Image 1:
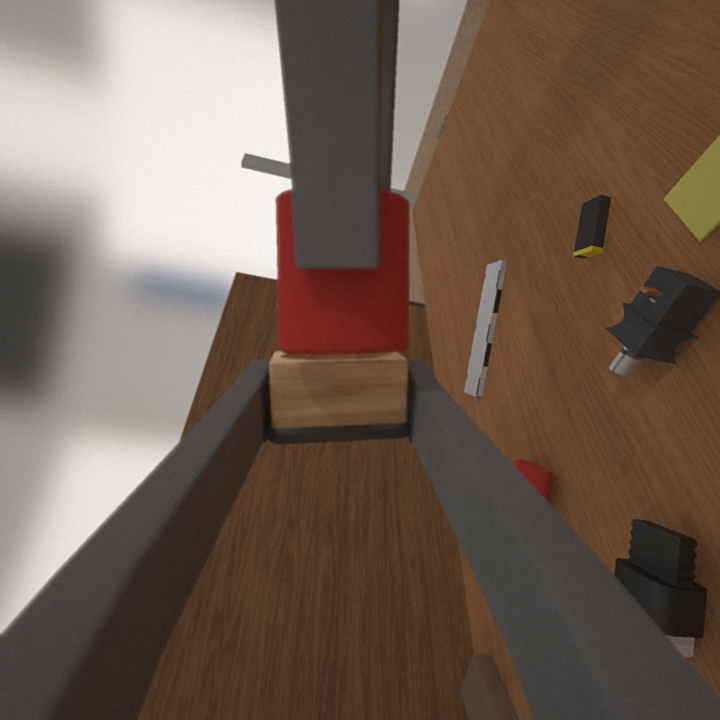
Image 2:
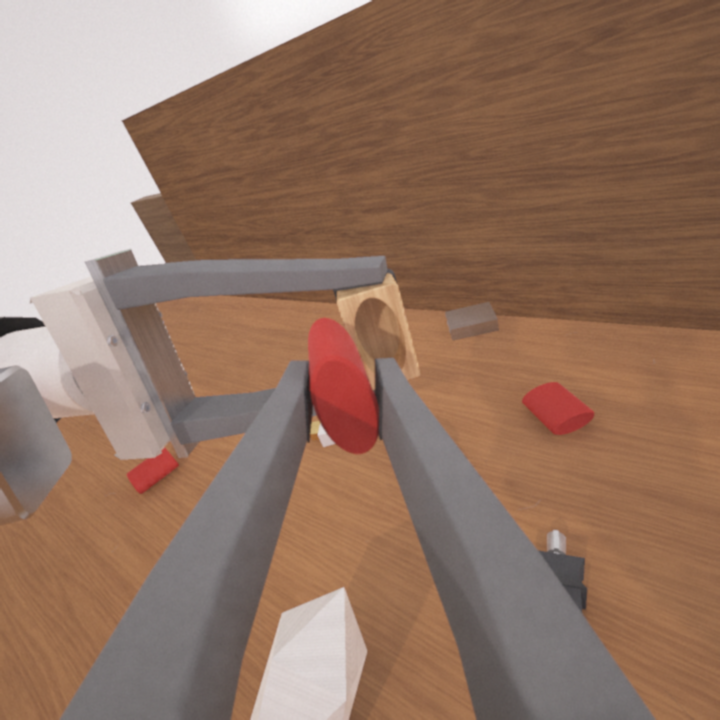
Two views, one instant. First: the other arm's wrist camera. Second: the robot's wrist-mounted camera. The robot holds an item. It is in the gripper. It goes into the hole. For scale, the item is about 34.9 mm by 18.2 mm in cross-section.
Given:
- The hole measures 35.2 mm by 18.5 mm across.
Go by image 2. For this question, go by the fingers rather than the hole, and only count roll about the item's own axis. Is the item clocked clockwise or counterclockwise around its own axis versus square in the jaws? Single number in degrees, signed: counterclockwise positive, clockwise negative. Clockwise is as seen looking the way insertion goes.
18

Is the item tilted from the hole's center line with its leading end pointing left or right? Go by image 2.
left

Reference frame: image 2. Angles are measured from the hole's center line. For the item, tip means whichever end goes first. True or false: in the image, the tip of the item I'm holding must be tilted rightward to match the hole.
True

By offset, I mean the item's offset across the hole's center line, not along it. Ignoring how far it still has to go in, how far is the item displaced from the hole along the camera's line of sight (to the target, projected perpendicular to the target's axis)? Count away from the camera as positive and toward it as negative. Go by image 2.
+4 mm
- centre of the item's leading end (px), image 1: (345, 352)
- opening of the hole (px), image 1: (337, 354)
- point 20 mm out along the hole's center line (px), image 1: (336, 290)
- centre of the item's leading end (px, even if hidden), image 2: (335, 358)
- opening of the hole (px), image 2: (380, 340)
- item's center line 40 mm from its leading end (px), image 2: (346, 408)
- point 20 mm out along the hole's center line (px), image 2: (386, 360)
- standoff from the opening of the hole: 4 mm
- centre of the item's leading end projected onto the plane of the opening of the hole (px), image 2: (335, 355)
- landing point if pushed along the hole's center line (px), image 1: (345, 365)

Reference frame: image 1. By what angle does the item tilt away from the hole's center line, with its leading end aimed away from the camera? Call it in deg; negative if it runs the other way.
-5

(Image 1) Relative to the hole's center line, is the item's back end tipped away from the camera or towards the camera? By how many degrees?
away, 5 degrees
